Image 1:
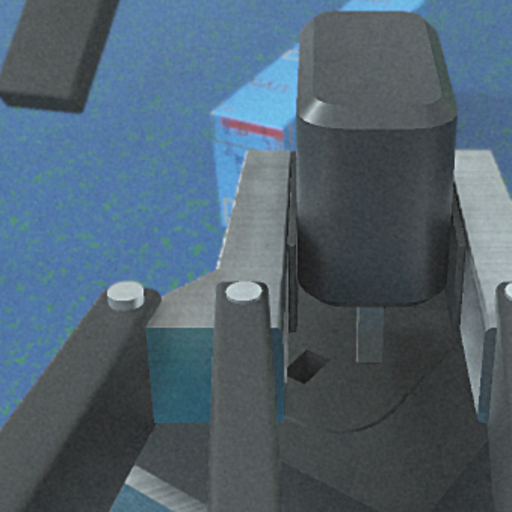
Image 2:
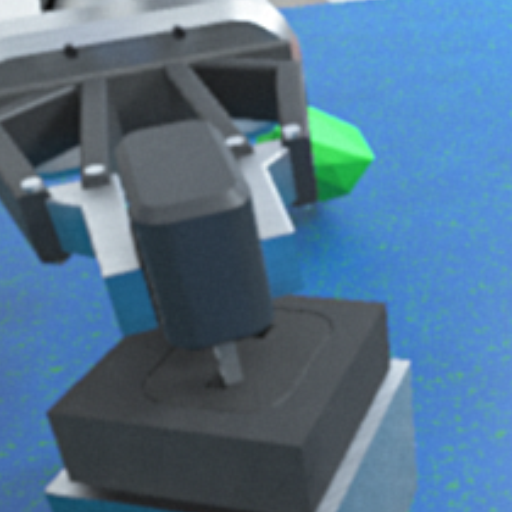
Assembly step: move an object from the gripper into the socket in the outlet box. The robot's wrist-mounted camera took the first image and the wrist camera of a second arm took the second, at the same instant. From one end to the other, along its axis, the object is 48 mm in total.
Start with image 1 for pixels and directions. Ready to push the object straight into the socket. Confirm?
No. Tilt the object's top 2 degrees to the left and 4 degrees nearer to the camera, pivoting on its tip. Twist it 36 degrees clockwise, as seen from its top. Shift the object 4.2 mm to the left and 0.9 mm nearer to the camera. Then slide it straight in.
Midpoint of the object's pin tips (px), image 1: (366, 315)
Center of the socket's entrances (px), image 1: (343, 331)
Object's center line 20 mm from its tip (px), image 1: (369, 215)
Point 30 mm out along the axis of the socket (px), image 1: (337, 185)
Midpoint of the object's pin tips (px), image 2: (223, 350)
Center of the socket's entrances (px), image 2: (241, 354)
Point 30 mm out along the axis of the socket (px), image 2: (220, 239)
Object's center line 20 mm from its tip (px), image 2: (205, 278)
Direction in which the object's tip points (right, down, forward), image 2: [0.07, 0.80, 0.60]
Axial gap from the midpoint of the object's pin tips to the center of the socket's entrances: 2.7 mm
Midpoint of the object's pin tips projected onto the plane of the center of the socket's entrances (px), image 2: (224, 359)
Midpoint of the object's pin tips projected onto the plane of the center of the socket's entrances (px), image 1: (366, 327)

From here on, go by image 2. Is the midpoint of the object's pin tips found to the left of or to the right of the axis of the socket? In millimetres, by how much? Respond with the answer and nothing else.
4.1 mm left

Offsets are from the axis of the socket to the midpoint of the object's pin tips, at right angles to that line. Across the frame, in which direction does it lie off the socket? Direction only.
left
